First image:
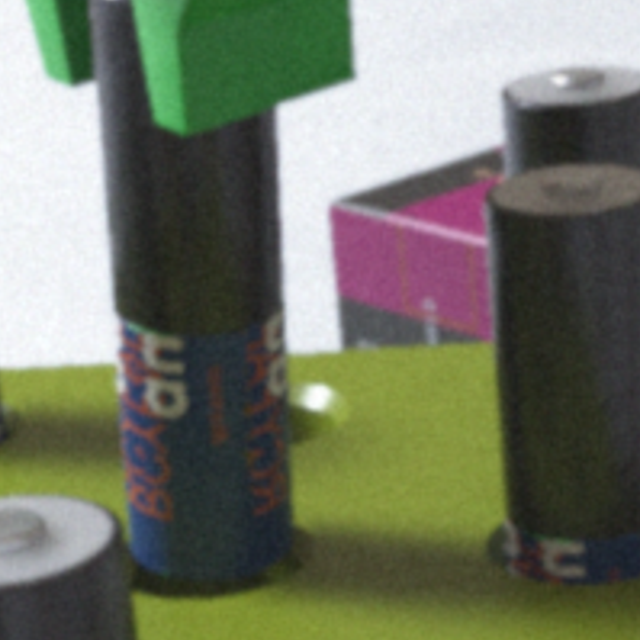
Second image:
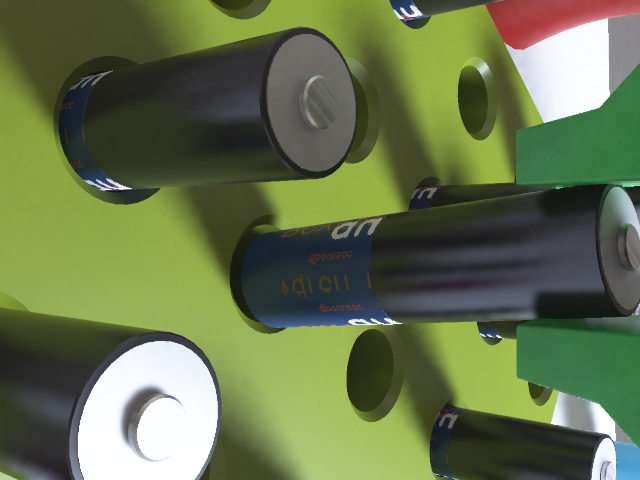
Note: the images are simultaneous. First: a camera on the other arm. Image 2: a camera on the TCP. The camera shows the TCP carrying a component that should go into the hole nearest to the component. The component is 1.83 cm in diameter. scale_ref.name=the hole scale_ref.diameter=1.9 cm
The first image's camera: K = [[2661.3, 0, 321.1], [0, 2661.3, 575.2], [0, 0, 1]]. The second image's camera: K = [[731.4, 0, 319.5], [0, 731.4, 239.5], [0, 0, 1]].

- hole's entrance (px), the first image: (212, 555)
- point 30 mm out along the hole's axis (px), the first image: (181, 299)

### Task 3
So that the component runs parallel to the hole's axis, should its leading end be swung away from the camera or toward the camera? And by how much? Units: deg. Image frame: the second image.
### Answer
toward, 1 degree

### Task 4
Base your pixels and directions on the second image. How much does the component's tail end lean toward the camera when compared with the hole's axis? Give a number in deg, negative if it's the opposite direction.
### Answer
1
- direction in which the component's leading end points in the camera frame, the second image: [-0.76, 0.10, 0.65]
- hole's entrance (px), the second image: (273, 273)
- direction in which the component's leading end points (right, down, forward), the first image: [0.03, 0.87, 0.50]

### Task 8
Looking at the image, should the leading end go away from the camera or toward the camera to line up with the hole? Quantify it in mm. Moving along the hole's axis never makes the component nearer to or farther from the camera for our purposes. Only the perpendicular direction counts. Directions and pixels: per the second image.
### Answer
away, 1 mm

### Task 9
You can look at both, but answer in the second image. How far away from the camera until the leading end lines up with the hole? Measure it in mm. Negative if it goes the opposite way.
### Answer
1

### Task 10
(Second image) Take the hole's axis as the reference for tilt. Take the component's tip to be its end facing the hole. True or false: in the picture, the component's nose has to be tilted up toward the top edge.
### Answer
True

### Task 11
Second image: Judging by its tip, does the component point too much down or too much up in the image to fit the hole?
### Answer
down
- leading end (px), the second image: (274, 279)
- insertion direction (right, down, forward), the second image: [-0.77, -0.01, 0.64]
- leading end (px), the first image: (212, 542)
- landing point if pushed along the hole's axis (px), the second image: (270, 279)
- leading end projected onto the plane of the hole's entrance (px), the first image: (213, 550)
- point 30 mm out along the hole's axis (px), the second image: (404, 281)
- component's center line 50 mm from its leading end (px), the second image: (519, 257)

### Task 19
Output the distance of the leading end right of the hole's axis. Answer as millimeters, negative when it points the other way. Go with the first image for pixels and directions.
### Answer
0
